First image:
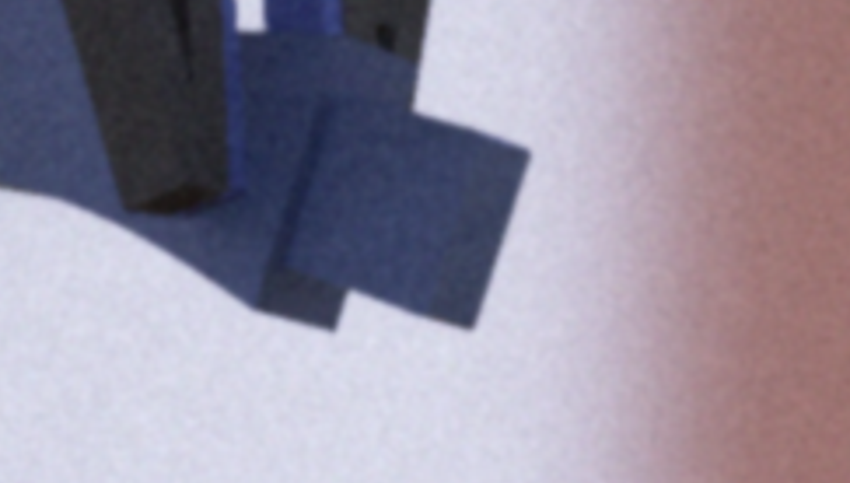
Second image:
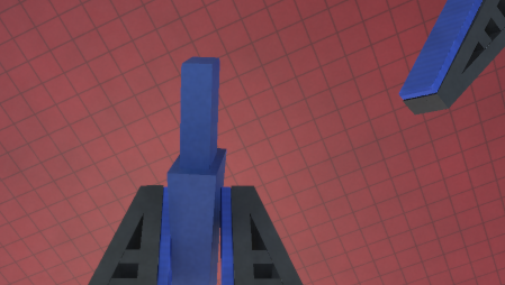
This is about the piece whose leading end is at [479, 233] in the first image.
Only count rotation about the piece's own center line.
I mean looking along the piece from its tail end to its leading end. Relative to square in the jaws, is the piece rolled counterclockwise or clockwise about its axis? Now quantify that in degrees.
counterclockwise, 6°

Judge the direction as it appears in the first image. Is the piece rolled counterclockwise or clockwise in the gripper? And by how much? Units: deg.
clockwise, 6°

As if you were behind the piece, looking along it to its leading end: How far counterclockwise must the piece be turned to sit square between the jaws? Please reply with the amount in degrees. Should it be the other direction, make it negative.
-6

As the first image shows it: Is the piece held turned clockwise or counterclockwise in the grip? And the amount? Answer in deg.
clockwise, 6°
